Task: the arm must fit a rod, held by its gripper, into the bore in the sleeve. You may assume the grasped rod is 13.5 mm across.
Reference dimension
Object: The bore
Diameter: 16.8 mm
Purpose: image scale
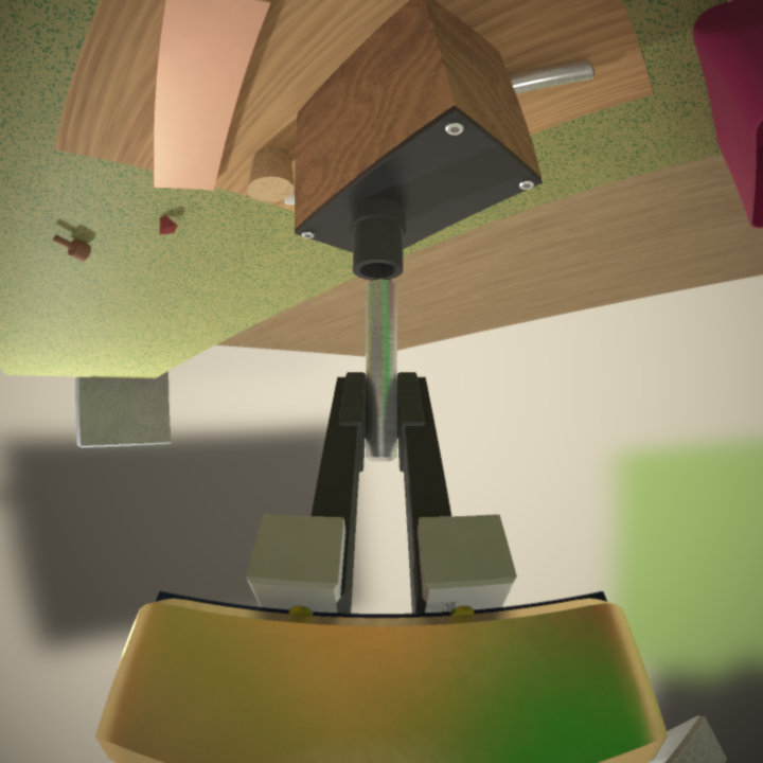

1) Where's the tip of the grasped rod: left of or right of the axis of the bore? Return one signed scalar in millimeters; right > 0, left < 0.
1.6
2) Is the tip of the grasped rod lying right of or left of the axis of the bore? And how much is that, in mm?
right, 1.6 mm
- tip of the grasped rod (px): (381, 281)
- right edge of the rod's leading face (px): (392, 281)
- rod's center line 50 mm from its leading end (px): (381, 390)
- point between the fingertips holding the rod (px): (381, 395)
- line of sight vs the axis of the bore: 65°
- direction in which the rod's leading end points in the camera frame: [0.00, -0.99, 0.16]
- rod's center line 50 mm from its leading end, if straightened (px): (381, 390)
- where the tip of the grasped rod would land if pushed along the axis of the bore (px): (381, 271)
